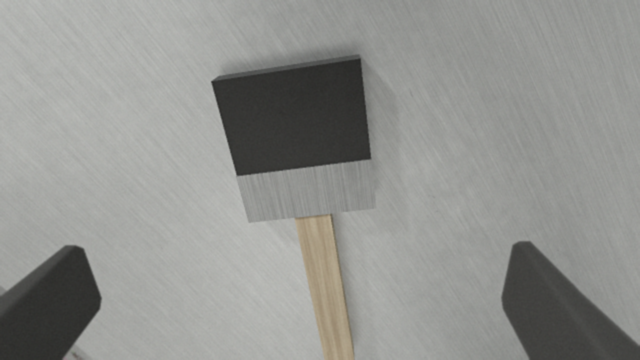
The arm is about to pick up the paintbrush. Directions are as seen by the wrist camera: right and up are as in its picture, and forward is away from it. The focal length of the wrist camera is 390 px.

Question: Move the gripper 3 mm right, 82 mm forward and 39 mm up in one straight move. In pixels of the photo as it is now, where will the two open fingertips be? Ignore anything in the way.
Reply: [211, 136] and [421, 131]

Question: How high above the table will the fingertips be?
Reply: 21 mm

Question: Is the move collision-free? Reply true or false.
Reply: true

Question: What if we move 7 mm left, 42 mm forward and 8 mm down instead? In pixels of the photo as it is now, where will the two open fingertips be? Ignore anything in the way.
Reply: [145, 267] and [419, 265]
